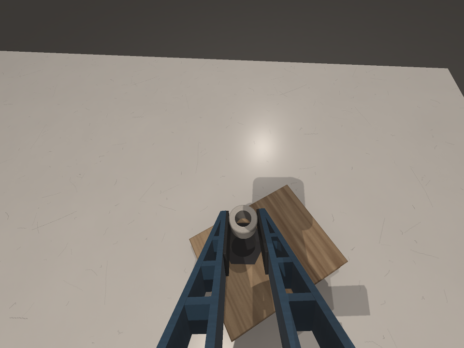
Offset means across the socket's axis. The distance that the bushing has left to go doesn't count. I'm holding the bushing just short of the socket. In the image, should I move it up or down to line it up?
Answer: down
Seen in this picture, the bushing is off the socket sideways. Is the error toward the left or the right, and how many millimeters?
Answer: Toward the right, 1 mm
